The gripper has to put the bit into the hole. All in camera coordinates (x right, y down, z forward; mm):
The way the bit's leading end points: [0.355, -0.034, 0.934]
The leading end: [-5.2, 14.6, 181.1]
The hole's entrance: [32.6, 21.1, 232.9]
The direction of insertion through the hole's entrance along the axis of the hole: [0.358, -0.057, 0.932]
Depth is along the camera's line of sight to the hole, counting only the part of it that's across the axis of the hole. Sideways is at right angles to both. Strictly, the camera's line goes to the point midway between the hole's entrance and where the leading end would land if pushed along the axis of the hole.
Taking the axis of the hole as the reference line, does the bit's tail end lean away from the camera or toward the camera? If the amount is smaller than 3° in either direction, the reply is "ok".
ok
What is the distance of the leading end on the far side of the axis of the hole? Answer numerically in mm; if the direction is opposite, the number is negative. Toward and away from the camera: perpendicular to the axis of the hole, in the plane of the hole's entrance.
+10.8
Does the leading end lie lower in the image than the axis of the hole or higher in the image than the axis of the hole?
Higher
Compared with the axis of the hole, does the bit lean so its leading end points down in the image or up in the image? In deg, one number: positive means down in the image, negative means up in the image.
+1.1
